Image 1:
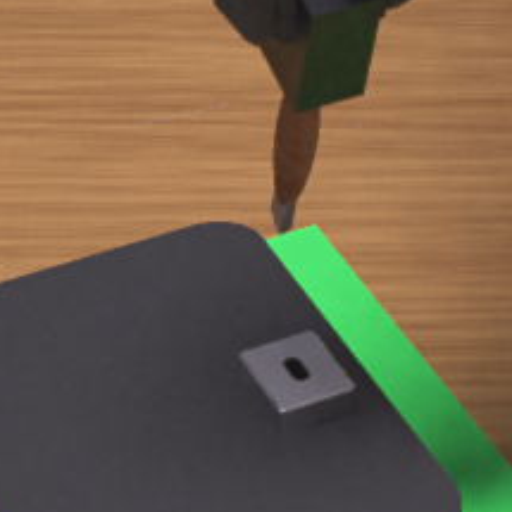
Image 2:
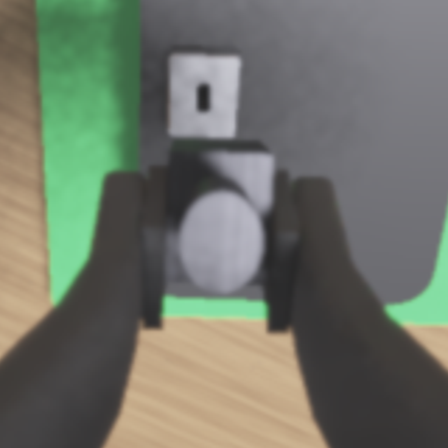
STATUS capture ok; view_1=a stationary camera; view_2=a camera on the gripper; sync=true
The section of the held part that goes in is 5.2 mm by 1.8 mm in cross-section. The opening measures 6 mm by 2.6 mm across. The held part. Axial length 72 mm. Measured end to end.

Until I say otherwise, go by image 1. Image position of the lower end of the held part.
[279, 229]
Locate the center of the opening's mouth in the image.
[296, 369]
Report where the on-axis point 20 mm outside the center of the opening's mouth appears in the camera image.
[289, 266]
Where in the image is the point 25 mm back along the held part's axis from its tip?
[298, 126]
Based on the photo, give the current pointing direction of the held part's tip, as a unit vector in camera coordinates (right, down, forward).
[-0.17, 0.44, 0.88]
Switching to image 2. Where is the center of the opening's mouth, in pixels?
[203, 98]
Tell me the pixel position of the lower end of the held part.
[211, 163]
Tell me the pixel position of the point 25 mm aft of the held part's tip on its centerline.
[213, 180]
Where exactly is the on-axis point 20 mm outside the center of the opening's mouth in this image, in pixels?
[204, 143]
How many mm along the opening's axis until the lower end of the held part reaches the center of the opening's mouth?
27.5 mm
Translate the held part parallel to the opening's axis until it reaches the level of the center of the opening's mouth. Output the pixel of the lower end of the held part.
[210, 98]
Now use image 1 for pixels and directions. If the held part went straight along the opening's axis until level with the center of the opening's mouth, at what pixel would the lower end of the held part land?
[289, 371]
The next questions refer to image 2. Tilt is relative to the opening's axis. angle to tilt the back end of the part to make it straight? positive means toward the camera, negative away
-21°
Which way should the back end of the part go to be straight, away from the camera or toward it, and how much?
Away from the camera, 21 degrees.
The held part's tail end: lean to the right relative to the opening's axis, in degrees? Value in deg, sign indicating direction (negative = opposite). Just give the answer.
0
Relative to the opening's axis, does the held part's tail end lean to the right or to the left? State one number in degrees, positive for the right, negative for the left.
0
